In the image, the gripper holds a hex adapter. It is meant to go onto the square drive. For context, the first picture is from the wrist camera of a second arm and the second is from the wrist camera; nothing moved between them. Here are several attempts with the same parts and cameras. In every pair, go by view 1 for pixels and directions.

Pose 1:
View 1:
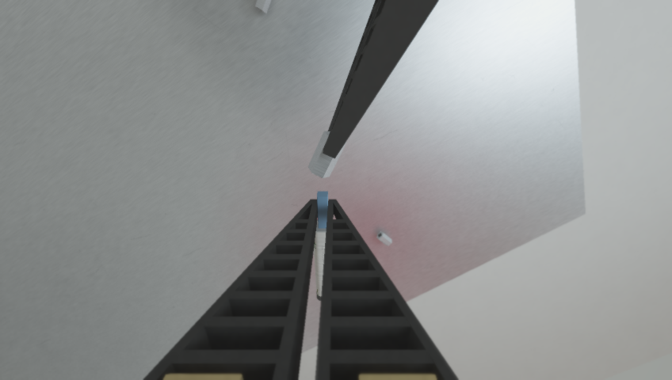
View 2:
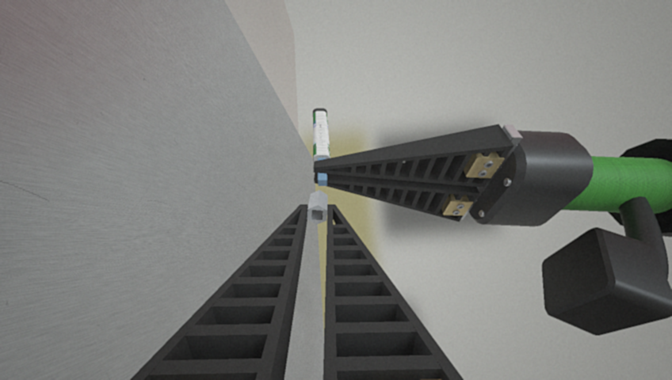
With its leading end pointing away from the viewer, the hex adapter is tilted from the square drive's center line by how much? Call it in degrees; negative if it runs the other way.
-1
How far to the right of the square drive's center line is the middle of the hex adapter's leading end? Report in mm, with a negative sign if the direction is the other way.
-2
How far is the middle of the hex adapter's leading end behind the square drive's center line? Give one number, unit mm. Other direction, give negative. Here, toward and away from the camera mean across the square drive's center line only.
3
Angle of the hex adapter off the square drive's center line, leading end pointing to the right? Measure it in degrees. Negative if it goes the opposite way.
-25
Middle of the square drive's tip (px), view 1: (322, 193)

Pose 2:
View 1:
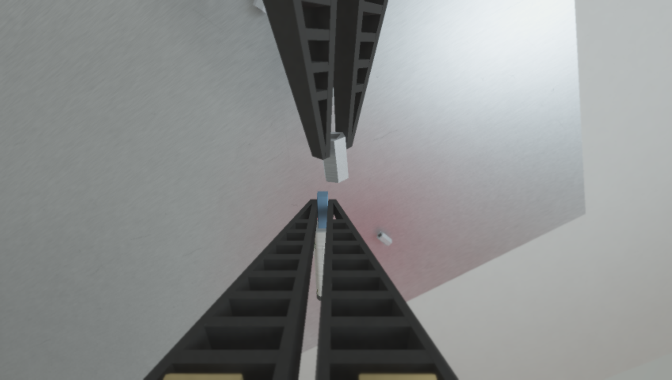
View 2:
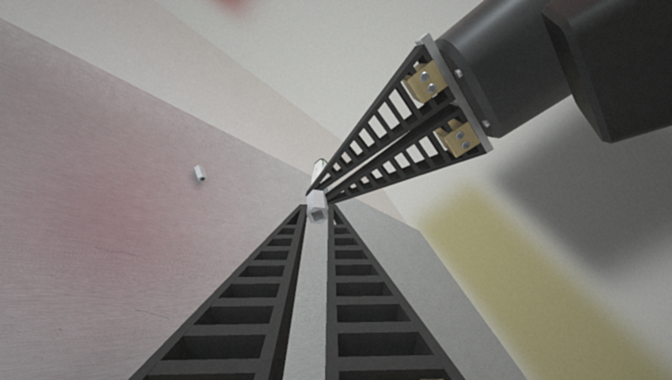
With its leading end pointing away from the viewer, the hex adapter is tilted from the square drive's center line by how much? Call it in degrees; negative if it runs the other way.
2
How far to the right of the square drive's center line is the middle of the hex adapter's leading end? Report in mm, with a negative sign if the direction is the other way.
8
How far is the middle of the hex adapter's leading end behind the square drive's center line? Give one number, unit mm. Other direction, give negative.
-7
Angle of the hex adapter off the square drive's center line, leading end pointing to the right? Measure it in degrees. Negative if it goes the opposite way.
6
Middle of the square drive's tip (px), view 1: (322, 193)
